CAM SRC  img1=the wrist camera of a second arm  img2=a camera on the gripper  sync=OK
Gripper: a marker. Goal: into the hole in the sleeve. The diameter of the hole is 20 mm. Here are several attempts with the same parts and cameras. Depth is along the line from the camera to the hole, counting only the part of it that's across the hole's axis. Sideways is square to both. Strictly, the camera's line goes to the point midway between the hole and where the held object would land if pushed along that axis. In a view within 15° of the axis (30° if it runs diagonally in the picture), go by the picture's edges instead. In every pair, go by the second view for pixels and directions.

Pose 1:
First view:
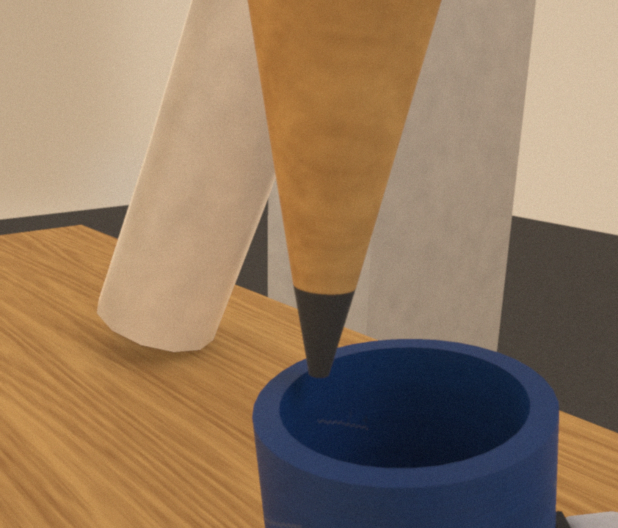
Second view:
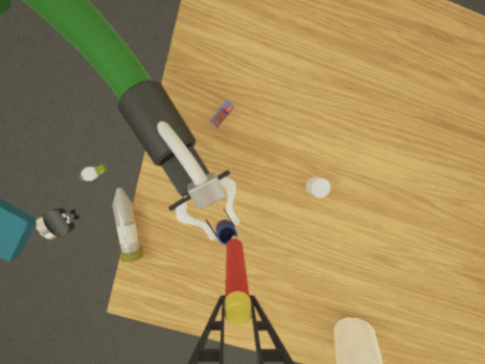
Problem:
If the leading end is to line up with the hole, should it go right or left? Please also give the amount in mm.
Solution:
left, 7.2 mm
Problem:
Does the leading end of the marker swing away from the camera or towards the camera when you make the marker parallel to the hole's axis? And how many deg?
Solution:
away, 2°
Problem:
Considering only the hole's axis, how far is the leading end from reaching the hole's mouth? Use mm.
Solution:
0.6 mm

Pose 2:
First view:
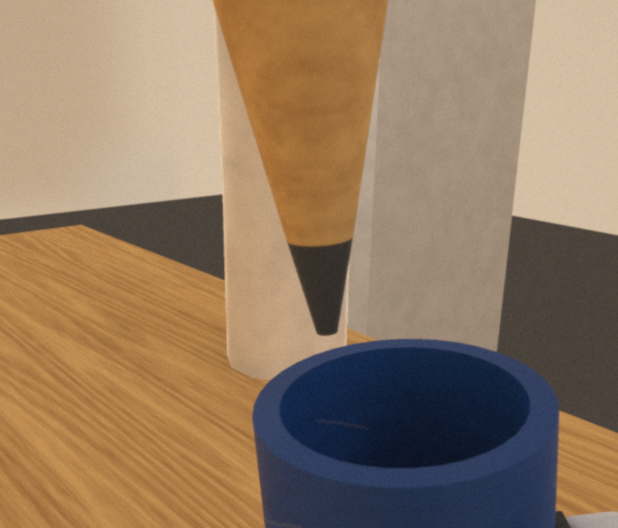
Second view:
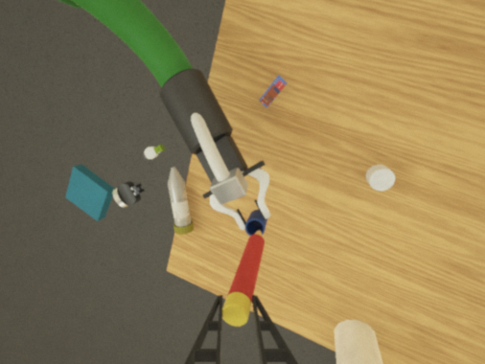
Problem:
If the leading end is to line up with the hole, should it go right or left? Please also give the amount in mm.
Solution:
left, 6.2 mm
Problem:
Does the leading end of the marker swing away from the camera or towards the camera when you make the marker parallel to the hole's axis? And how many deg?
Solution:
0°
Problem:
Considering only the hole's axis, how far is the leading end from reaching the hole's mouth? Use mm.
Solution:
5.0 mm
